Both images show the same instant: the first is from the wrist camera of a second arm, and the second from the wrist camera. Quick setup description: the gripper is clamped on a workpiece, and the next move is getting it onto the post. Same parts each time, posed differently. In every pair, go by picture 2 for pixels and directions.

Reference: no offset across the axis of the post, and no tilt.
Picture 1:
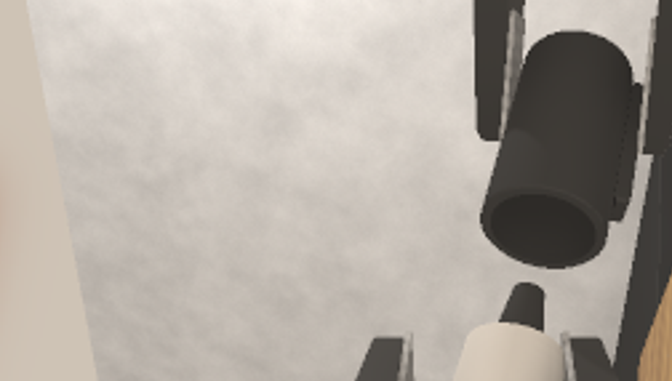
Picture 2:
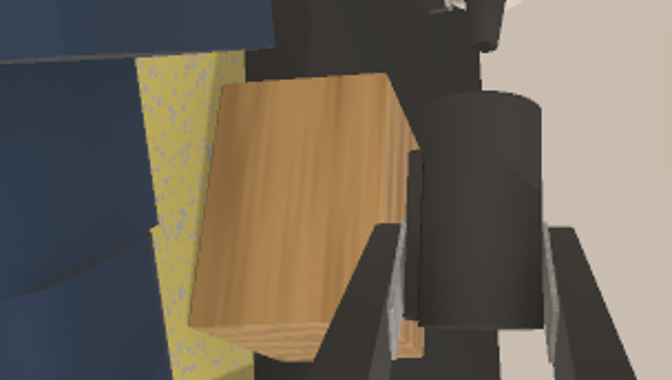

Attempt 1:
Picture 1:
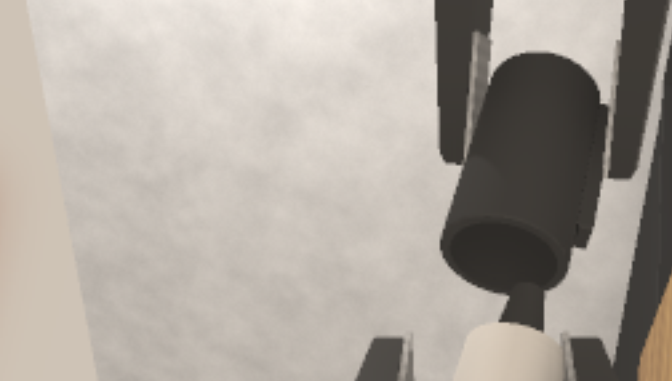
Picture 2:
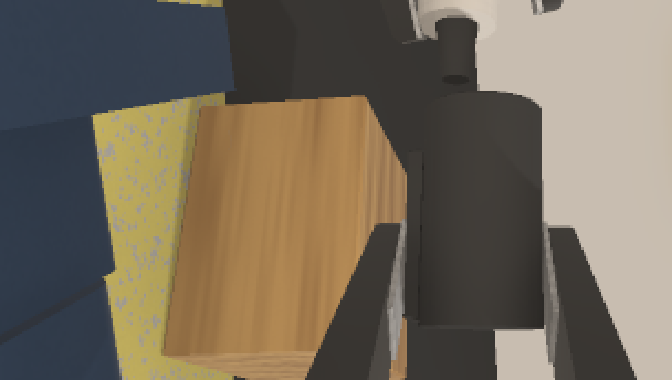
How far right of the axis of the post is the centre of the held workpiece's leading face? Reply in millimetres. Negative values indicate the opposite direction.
5
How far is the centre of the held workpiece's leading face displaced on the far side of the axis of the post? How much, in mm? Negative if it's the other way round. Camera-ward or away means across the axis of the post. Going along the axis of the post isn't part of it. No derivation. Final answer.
0

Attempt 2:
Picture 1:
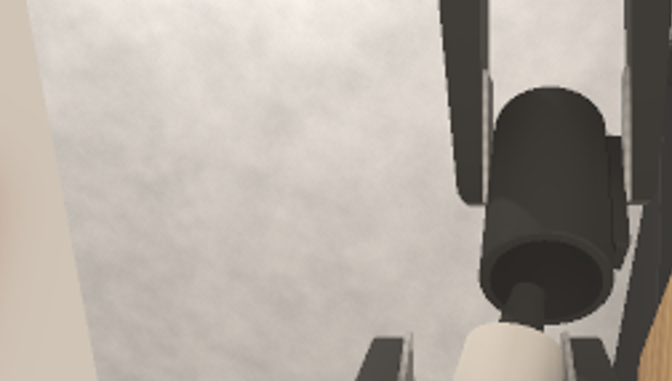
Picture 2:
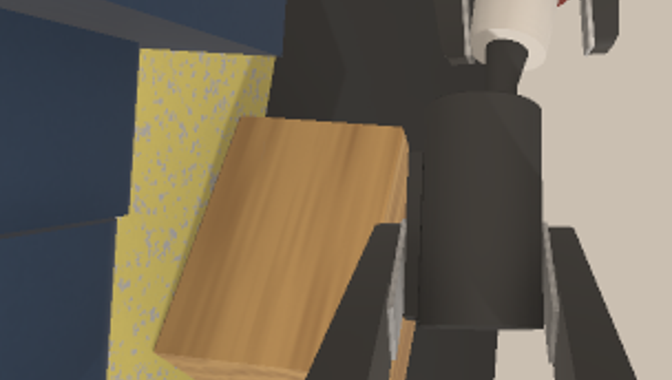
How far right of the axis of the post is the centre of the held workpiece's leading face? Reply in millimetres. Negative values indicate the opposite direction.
-2
